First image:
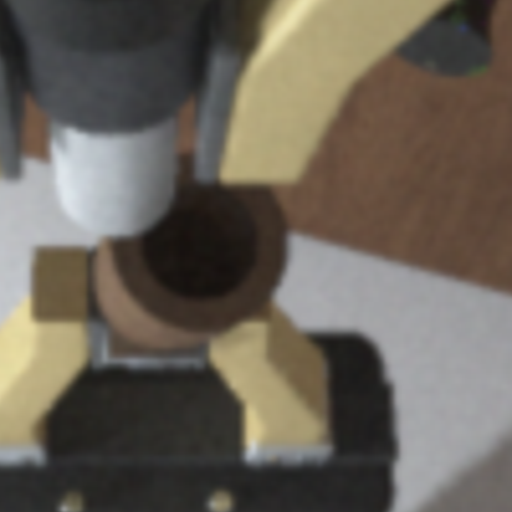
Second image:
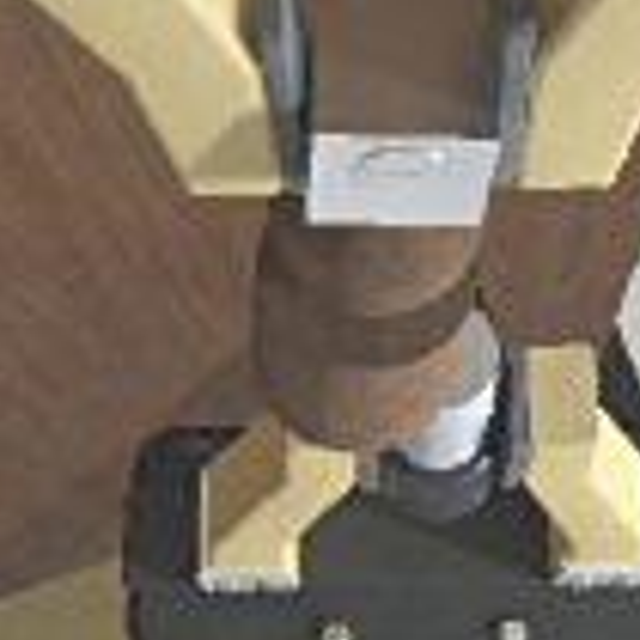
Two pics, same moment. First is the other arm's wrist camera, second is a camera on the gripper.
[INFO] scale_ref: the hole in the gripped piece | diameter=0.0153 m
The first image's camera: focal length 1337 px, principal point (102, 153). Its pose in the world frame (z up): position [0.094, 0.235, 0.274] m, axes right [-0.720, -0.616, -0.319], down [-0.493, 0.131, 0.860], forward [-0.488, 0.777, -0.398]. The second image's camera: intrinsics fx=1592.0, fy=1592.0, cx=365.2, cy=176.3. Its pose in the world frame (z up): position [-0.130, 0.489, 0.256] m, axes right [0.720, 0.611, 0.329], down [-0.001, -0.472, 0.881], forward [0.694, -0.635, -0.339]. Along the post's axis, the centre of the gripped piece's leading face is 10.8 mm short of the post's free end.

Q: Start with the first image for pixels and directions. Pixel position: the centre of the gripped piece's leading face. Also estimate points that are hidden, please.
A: (199, 240)
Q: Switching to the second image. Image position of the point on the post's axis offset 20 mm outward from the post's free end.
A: (444, 302)
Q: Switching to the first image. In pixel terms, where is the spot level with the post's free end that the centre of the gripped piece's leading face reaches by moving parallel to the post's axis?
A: (203, 210)
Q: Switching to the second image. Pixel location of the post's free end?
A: (441, 352)
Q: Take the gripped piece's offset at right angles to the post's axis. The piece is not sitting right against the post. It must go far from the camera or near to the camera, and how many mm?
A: Far from the camera, by 3.8 mm.
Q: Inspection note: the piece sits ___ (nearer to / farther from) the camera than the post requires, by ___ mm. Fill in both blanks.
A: Nearer to, 3.8 mm
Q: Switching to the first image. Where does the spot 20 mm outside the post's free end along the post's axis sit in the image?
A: (118, 237)
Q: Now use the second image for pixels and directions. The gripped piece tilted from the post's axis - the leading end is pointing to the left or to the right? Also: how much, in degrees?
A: left, 6 degrees
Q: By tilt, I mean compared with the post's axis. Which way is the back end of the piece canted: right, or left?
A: It's canted right.
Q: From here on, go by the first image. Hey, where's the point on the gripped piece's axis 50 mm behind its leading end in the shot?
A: (153, 290)
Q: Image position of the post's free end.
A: (116, 181)
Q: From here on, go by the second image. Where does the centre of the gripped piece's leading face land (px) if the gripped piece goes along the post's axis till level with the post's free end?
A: (356, 384)
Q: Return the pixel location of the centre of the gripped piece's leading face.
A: (353, 360)
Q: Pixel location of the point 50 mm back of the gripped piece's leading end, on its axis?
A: (390, 112)
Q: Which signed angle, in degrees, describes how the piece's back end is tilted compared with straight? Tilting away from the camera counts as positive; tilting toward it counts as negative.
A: +10°
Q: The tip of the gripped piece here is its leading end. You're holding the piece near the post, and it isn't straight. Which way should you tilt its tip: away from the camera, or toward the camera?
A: away
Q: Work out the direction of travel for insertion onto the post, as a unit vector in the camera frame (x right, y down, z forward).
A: [0.03, 0.38, 0.92]
